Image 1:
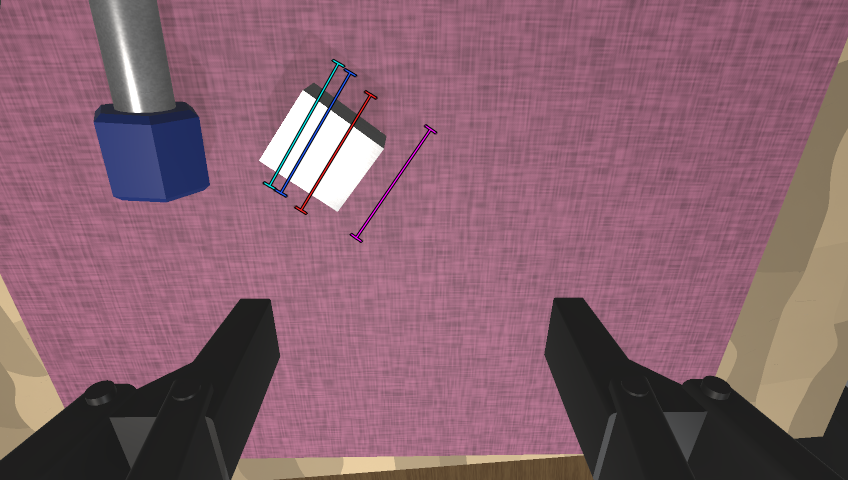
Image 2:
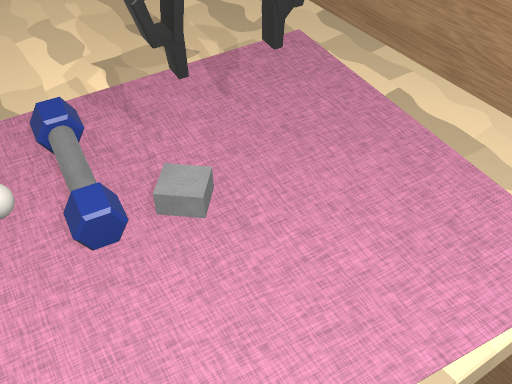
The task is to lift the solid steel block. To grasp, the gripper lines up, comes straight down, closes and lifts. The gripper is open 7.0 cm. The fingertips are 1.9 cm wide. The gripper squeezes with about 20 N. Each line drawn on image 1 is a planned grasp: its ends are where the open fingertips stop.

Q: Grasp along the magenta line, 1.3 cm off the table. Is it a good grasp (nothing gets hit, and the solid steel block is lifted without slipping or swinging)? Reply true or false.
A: false
